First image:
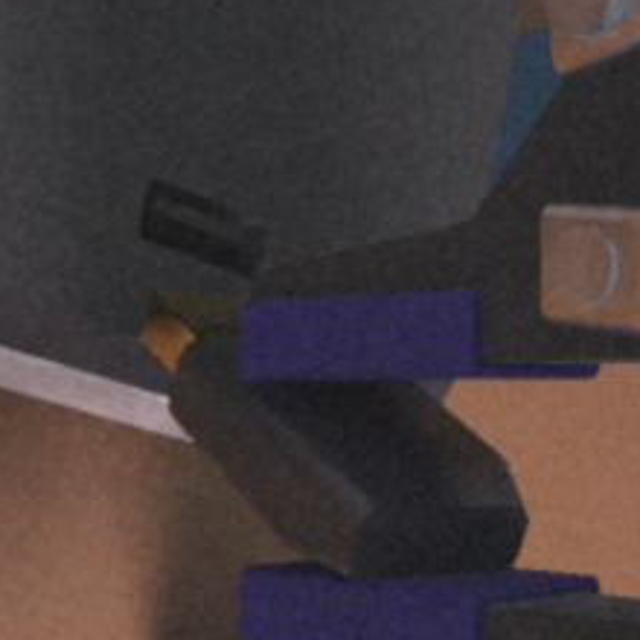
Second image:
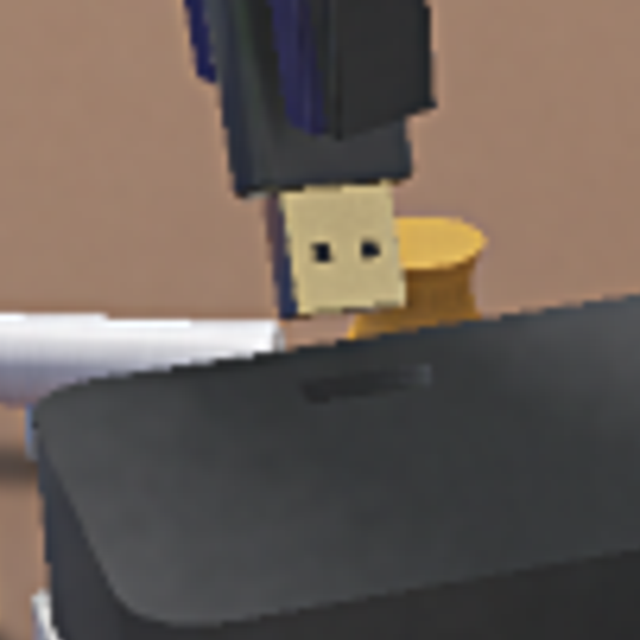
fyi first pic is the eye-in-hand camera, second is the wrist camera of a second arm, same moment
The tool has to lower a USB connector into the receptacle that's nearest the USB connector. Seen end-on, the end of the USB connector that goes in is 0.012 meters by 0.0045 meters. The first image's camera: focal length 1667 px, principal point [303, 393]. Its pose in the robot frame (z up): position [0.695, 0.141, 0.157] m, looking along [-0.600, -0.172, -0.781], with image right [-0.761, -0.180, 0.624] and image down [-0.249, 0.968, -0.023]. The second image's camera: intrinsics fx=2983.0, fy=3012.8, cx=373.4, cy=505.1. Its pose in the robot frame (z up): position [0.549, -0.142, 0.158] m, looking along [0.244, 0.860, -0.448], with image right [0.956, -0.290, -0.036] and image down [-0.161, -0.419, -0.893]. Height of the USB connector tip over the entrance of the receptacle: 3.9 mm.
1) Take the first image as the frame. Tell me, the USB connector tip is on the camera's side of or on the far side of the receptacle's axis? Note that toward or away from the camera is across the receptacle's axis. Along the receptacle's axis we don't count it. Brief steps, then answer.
The first image: tip at [211, 318], receptacle at [204, 230]
The second image: tip at [343, 313], receptacle at [367, 383]
Let g be the gap along the axis, d the offset away from the first image's camera, and s the offset downward in the first image
s ≈ 7.3 mm
In the first image it looks -0.7 mm out along the axis: 0.59 g + 0.81 d - 0.04 s = -0.7
In the second image it looks 6.7 mm out along the axis: 0.91 g - 0.26 d + 0.32 s = 6.7
Solving: g = 3.9 mm, d = -3.3 mm
So: camera's side
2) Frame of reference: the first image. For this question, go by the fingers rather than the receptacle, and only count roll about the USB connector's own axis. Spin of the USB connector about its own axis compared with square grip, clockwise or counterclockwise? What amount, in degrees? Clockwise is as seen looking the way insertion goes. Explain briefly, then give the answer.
Across its tip, its midline runs from [205, 343] to [217, 292]
Square in the fingers, that would run from [206, 343] to [216, 292]
So it's rolled about 2° clockwise
So: clockwise, 2°
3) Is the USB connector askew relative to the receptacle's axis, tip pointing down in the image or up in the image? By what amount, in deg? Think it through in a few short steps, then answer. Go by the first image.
Tip at [211, 318]
30 mm back along its center line: [389, 492]
If it were straight, that would be at [466, 292]
The difference has a component of 186.4 px down in the image
At about 14.6 px/mm, that's 186.4 / 14.6 = 12.8 mm
Its back end leans asin(12.8 / 30) = 25° that way, so its tip points up in the image
So: up, 25°
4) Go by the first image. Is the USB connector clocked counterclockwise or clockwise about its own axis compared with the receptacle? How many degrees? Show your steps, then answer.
Across its tip, its midline runs from [205, 343] to [217, 292]
Matched to the receptacle, that would run from [199, 342] to [223, 294]
So it's rolled about 14° counterclockwise
So: counterclockwise, 14°
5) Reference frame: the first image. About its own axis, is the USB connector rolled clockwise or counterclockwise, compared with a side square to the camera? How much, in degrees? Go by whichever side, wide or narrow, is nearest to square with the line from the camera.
counterclockwise, 36°
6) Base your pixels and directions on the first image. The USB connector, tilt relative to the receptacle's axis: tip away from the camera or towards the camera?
away
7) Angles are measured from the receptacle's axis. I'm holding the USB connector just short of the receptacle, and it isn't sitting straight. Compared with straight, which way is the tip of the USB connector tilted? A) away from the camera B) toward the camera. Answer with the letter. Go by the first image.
A
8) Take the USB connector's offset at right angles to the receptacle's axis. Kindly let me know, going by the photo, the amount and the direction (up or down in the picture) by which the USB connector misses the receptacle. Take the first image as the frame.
Down, 7.3 mm
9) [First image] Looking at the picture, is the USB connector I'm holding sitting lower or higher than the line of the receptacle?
lower
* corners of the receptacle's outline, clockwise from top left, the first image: [149, 176], [268, 224], [257, 281], [136, 236]
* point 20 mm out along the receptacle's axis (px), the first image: [357, 204]
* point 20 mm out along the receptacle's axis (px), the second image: [359, 181]
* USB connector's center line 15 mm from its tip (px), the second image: [320, 158]
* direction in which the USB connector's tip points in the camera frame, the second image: [0.15, 0.99, -0.02]
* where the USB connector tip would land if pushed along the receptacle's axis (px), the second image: [345, 350]
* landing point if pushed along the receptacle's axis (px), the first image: [184, 320]
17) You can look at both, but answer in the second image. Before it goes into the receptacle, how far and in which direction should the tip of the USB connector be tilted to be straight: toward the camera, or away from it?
28° away from the camera
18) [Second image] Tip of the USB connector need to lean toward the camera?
No
